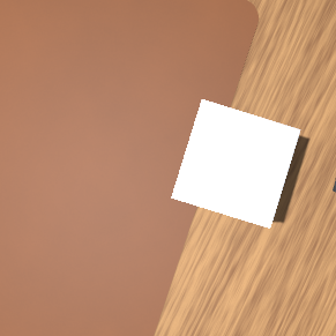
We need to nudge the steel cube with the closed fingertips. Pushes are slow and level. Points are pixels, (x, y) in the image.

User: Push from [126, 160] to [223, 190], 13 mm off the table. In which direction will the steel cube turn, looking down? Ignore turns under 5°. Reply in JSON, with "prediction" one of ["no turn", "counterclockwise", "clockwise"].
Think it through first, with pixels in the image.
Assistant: In the image, it goes mostly right.
The center of mass is at [233, 166].
The push's line passes below the center of mass.
Pushing right, below the center of mass, turns it counterclockwise.
Answer: {"prediction": "counterclockwise"}
